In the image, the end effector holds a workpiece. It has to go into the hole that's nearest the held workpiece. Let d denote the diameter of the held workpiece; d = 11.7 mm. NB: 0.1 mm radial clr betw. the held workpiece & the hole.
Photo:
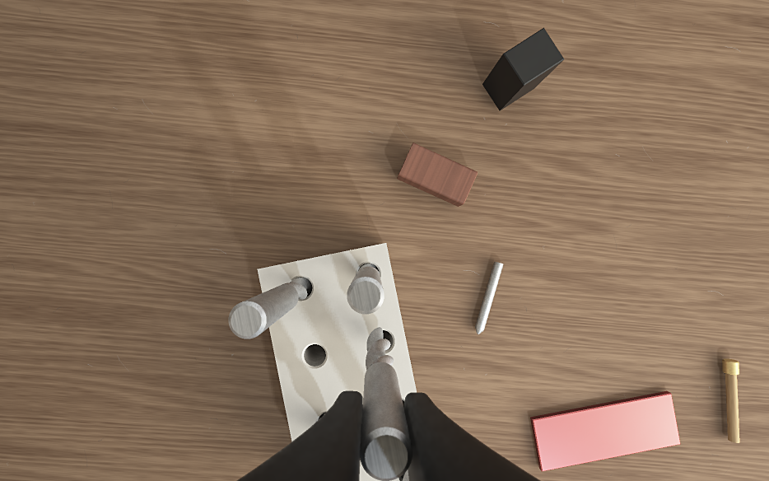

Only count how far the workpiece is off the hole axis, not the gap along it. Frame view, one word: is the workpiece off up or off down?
up

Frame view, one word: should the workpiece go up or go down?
down

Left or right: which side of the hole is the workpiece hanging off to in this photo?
left

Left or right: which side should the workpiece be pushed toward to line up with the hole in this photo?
right

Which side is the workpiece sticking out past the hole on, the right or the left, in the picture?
left
